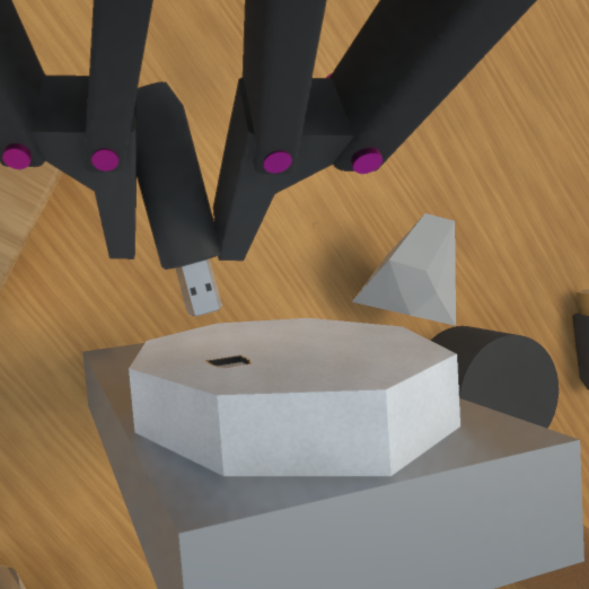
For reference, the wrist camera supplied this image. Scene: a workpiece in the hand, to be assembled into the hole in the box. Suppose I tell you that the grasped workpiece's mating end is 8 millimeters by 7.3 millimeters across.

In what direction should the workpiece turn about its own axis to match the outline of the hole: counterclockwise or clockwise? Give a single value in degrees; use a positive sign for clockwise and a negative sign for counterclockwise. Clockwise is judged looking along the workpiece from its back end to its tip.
-13
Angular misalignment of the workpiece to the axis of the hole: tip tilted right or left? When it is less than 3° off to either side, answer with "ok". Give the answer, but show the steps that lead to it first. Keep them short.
Tip at (205, 310)
50 mm back along its center line: (148, 98)
If it were straight, that would be at (186, 92)
The difference has a component of 38.4 px left
At about 4.45 px/mm, that's 38.4 / 4.45 = 8.6 mm
Its back end leans asin(8.6 / 50) = 10° that way, so its tip points right
So: Right
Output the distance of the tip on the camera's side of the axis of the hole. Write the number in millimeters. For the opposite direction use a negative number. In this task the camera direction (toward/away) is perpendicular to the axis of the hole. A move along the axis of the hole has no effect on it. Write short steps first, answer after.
Tip at (205, 310), hole at (229, 362)
Gap along the axis ≈ 10.4 mm
Pushed straight in, it lands at (208, 354)
Its miss has a component of 8.8 px away from the camera
Scale that way ≈ 1.16 px/mm
Offset = 8.8 / 1.16 = 7.6 mm
So: -7.6
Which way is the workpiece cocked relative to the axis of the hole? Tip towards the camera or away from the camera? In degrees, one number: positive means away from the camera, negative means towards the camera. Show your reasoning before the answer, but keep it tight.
If it were straight, the workpiece would be seen about 81° from end-on
It's seen about 78° from end-on
Its back end leans 81 - 78 = 3° towards the camera, so its tip points away from the camera
So: 3
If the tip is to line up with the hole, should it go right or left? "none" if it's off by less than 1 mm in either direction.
Right
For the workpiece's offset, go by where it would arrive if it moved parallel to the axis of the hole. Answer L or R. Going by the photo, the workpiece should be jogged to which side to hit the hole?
R
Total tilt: 10°
